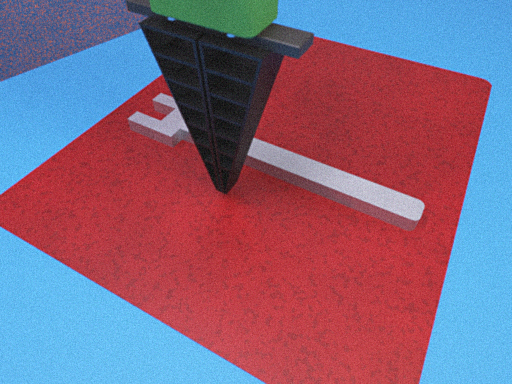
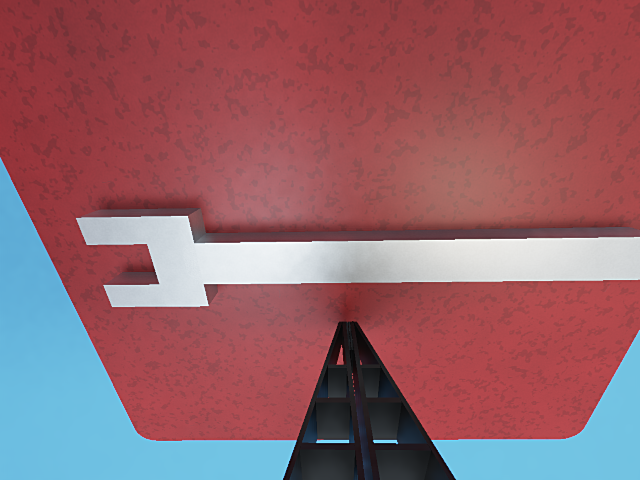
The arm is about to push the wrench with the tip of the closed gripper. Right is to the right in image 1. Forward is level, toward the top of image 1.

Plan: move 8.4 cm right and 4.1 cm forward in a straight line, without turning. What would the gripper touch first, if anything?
The wrench
